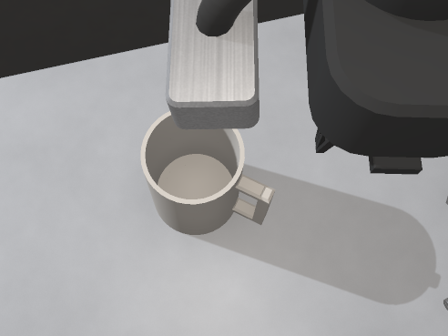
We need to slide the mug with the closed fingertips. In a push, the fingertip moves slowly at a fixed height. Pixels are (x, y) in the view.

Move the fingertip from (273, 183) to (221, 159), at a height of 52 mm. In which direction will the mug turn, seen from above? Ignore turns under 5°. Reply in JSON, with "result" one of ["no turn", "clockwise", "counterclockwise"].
{"result": "counterclockwise"}
